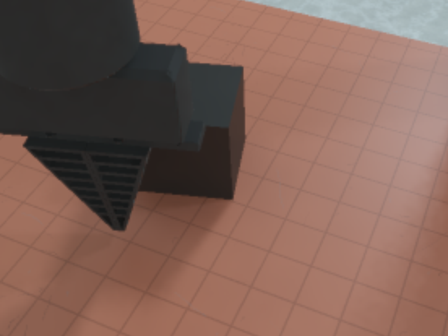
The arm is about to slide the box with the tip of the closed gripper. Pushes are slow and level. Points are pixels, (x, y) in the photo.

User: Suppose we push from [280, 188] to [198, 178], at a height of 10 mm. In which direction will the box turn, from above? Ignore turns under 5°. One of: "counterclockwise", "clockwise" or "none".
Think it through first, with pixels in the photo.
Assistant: In the photo, it goes mostly left.
The center of mass is at [189, 129]. Projected to the push's height, it's at [192, 153].
The push's line passes below the center of mass.
Pushing left, below the center of mass, turns it clockwise.
Answer: clockwise
